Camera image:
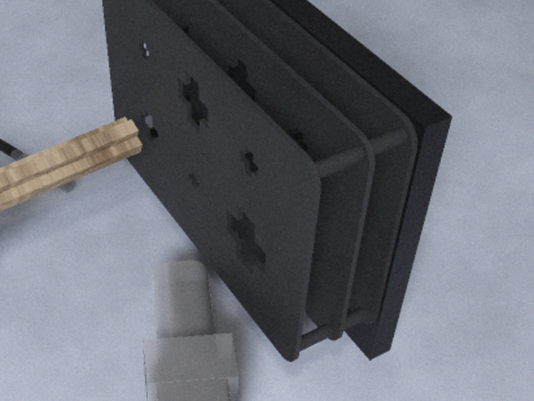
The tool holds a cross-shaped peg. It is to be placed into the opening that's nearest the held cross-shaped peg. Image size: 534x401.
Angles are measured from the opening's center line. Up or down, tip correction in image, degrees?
Down 2°

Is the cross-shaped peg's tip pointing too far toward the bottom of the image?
No

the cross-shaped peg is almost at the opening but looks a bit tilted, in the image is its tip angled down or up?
its tip is angled up.

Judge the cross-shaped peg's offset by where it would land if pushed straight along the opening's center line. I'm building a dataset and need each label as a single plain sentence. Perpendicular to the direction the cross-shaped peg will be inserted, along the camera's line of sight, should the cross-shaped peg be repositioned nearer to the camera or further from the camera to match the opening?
It should be repositioned nearer to the camera.

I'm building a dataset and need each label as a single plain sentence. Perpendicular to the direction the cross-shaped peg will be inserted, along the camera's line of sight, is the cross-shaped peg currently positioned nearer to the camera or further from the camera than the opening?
It is positioned further from the camera.

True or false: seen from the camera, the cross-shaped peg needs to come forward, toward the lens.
True

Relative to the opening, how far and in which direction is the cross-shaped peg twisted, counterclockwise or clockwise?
It's twisted 21° clockwise.

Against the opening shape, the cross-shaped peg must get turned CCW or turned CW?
CCW
